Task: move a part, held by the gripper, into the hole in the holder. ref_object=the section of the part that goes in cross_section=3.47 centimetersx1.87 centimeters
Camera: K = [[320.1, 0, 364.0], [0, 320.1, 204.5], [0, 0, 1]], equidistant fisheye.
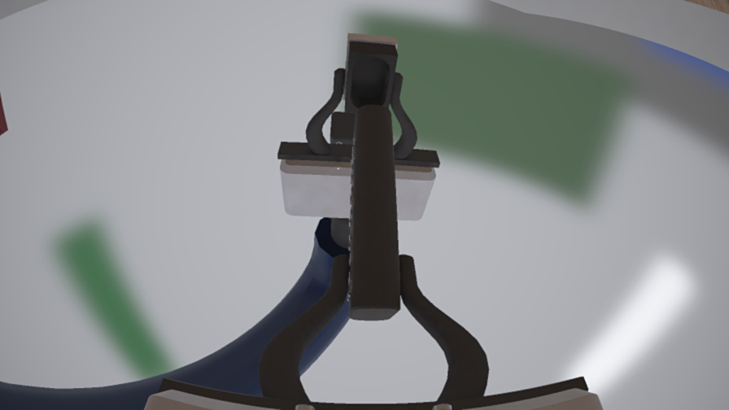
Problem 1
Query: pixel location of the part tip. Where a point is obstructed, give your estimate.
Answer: (371, 126)
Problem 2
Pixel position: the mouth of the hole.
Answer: (369, 84)
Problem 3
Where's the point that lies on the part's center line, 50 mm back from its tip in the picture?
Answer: (372, 208)
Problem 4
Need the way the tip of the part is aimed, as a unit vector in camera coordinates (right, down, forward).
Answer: [0.00, -0.88, 0.48]
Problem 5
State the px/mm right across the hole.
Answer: 1.6
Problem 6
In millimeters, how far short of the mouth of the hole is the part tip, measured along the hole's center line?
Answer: 43 mm
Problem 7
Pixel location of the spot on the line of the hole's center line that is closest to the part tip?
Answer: (372, 122)
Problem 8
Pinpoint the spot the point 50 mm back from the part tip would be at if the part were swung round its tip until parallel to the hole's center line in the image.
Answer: (376, 195)
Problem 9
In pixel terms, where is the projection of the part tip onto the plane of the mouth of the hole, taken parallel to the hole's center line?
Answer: (368, 88)
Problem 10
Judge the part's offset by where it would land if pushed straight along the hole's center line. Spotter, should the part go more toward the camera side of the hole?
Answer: Yes
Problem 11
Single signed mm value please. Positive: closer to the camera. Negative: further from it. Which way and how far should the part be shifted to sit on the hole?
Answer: 3
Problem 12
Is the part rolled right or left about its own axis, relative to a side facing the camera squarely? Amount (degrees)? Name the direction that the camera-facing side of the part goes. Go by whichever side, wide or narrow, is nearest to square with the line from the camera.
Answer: Right, 7 deg
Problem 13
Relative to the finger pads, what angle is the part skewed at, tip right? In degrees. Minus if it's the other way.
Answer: 0
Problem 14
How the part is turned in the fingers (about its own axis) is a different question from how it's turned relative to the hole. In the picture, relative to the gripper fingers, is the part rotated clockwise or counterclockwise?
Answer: It's rotated clockwise.
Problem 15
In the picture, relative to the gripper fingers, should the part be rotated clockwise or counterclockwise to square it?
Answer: It should be rotated counterclockwise.
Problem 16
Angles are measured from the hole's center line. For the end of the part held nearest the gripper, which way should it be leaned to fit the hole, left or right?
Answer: right
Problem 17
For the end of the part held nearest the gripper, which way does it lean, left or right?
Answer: left
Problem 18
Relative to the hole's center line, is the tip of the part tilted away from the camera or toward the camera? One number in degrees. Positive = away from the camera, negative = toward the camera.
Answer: -11
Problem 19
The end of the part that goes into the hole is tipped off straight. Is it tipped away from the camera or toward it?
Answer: toward
